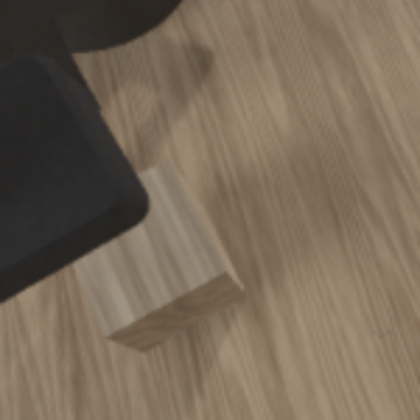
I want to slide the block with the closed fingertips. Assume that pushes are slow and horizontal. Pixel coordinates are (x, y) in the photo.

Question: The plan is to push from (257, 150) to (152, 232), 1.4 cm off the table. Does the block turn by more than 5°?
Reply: Yes.
